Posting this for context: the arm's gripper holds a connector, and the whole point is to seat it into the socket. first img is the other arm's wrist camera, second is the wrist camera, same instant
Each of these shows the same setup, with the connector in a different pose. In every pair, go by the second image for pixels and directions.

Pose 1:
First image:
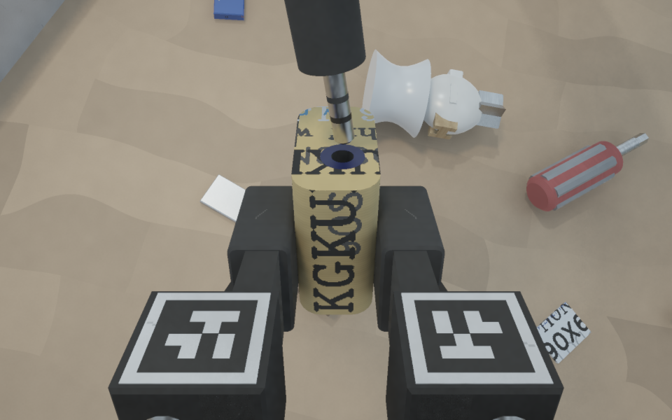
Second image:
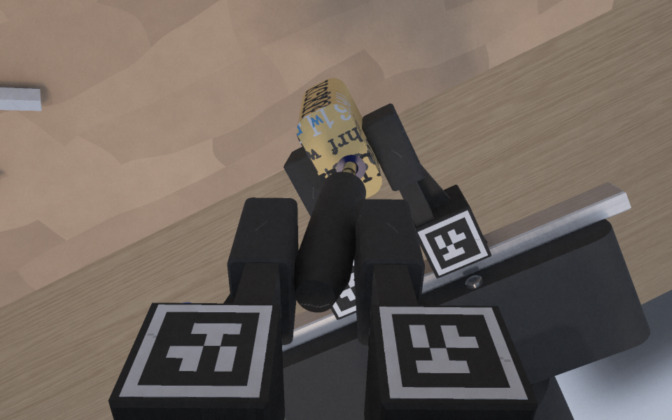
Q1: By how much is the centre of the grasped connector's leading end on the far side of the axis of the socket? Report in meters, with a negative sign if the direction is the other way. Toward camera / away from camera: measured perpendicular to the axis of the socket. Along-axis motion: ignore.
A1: -0.0013

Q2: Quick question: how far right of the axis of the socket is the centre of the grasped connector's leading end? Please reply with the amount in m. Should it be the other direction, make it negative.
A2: -0.0001

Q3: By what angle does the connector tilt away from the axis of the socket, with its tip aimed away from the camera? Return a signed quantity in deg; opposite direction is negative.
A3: -2
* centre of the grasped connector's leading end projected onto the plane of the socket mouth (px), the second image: (350, 163)

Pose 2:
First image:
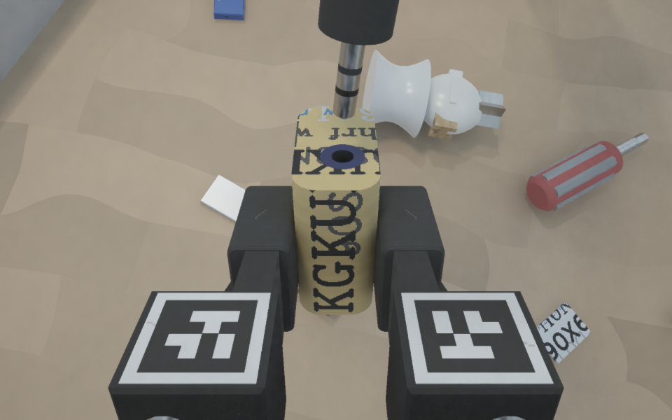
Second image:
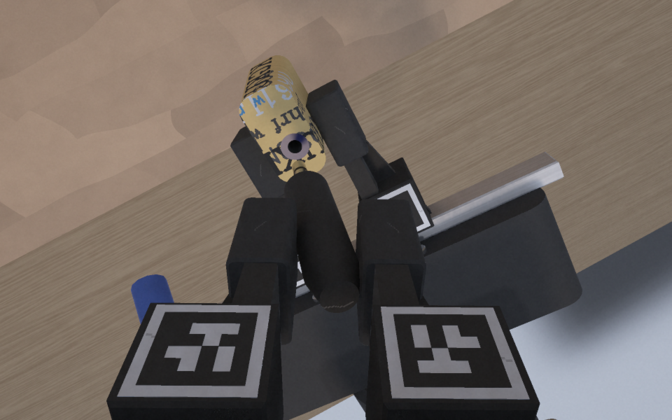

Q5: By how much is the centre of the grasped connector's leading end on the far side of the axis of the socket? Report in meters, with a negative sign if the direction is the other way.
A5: 0.0015

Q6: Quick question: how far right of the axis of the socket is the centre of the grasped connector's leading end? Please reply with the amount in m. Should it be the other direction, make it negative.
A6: 0.0008

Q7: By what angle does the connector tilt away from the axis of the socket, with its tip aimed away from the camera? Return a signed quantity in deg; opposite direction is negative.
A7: 0
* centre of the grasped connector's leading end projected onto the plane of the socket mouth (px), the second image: (298, 151)
